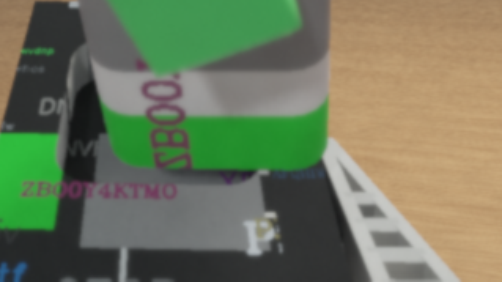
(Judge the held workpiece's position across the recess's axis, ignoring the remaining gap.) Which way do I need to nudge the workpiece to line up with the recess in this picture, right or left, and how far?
Left, 10 mm
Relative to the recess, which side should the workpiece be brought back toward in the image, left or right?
Left
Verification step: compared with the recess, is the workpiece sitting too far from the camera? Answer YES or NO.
NO
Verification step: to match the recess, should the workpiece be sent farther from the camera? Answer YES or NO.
YES
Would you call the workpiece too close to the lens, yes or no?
Yes
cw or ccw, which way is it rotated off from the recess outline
cw
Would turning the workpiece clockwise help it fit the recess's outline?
No.
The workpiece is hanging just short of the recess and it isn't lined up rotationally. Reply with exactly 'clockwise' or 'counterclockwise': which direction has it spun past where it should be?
clockwise
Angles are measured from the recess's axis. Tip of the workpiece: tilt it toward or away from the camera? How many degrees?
Toward, 4°
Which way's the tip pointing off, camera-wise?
Away from the camera.
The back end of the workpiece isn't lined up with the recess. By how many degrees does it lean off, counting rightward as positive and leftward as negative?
-7°
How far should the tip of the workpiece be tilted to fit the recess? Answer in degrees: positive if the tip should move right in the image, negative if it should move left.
-7°
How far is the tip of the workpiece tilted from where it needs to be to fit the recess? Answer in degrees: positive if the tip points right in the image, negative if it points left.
+7°
